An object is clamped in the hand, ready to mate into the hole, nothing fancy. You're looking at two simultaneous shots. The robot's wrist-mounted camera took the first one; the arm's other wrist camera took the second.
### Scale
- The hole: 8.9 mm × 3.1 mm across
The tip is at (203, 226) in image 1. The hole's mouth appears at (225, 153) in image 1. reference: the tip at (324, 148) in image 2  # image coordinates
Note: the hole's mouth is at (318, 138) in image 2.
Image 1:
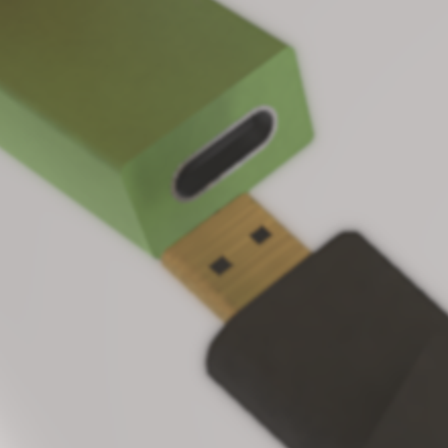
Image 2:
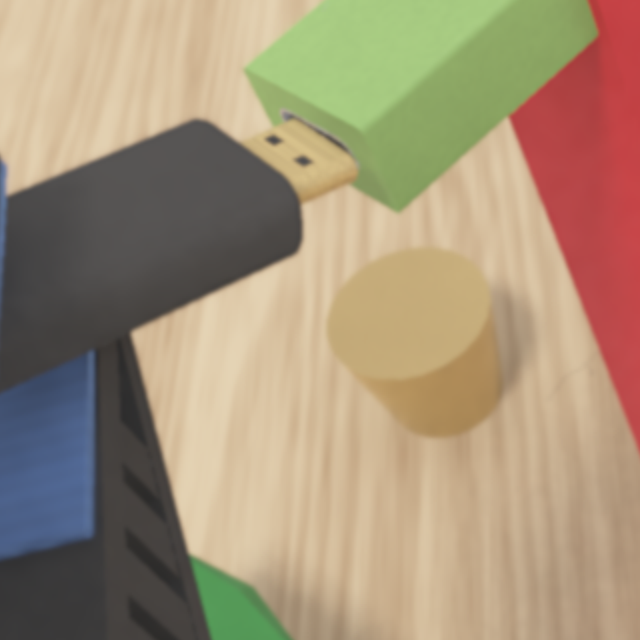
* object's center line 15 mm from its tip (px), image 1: (363, 374)
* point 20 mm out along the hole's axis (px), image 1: (440, 296)
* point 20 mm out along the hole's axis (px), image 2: (129, 303)
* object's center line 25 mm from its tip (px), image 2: (34, 276)
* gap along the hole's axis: 2 mm
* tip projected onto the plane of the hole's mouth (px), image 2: (341, 134)
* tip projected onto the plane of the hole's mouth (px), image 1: (186, 214)

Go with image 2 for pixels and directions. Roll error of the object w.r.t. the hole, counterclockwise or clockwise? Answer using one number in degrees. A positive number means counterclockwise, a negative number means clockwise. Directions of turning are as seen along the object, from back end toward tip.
-5

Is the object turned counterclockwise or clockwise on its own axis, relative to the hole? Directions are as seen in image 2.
clockwise

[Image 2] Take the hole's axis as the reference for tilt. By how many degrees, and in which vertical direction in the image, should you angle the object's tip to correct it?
15° up

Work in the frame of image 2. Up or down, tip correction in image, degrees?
Up 15°

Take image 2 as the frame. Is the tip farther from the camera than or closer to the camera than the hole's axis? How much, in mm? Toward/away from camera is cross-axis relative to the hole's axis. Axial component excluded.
closer, 5 mm

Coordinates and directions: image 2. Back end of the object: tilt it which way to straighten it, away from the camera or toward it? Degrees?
Away from the camera, 13°

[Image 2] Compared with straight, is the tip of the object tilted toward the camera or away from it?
The tip is tilted 13° away from the camera.

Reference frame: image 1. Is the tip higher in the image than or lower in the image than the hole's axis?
lower
